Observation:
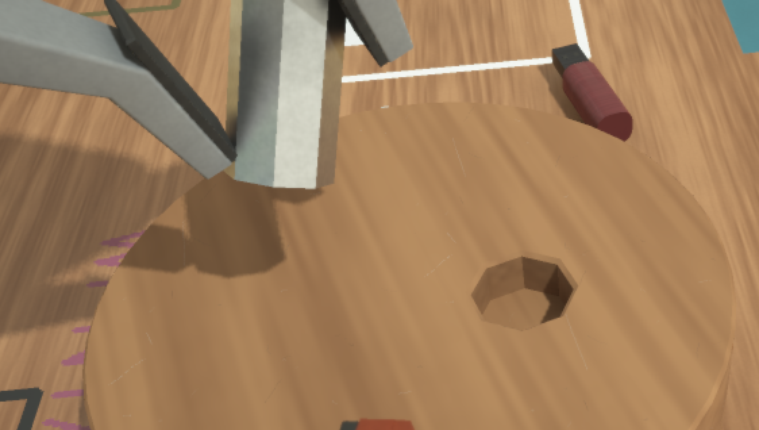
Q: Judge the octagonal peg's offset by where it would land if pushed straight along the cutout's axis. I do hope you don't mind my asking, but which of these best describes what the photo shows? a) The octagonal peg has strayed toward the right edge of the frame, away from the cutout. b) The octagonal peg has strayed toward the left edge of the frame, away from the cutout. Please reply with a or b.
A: b
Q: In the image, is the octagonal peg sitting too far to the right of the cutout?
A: No
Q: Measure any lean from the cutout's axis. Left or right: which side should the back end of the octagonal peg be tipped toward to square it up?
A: Left
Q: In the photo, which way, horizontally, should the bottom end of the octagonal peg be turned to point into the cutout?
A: Right
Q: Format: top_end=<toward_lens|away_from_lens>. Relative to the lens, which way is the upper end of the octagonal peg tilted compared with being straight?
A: top_end=away_from_lens
